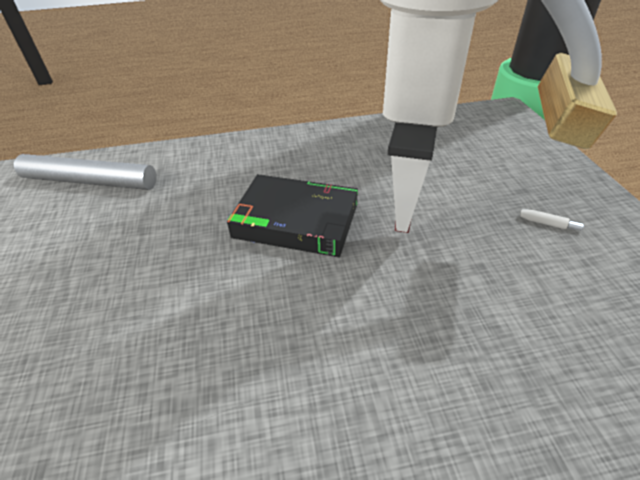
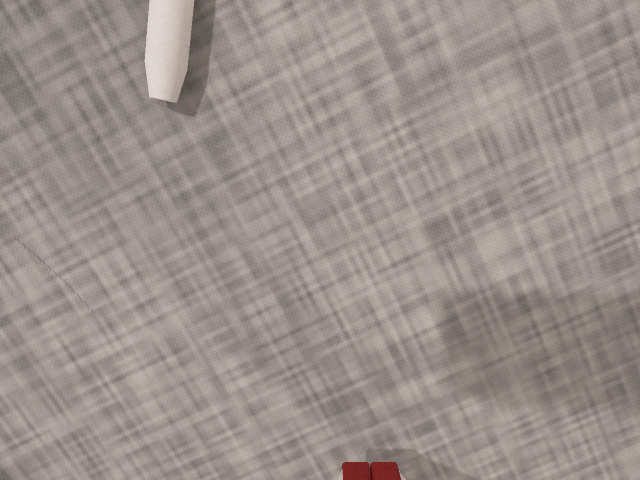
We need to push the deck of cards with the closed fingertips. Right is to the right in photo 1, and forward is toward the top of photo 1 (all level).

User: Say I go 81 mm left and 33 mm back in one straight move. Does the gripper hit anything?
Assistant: Yes.
